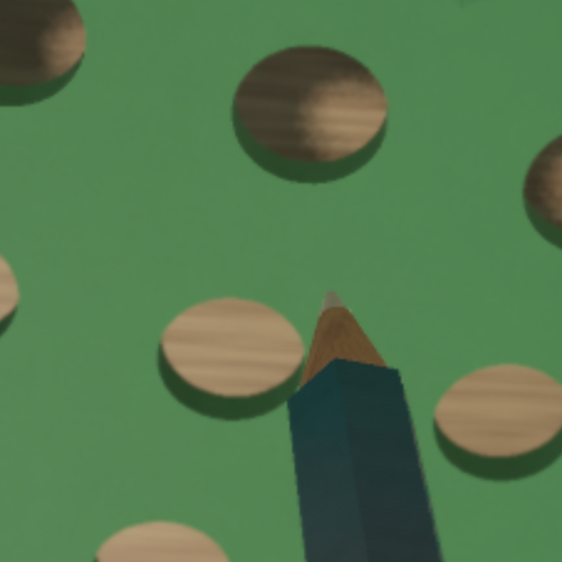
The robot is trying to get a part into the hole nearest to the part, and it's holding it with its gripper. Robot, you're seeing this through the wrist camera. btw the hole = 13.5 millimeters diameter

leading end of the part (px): [331, 295]
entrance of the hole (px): [310, 115]
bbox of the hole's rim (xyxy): [232, 45, 388, 183]
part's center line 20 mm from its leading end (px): [355, 439]
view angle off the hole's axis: 28°
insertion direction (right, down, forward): [-0.07, -0.44, 0.90]
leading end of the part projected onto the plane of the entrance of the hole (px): [336, 191]
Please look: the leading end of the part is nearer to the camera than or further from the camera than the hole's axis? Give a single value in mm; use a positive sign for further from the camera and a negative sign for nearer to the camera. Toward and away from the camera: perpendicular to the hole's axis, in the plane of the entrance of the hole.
7.3
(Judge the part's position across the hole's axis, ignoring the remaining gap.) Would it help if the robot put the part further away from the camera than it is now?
No
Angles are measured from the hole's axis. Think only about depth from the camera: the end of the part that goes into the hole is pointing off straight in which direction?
Away from the camera
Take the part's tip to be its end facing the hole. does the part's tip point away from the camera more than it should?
yes
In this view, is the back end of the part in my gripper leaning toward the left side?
No
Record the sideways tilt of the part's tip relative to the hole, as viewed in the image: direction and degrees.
Left, 6°
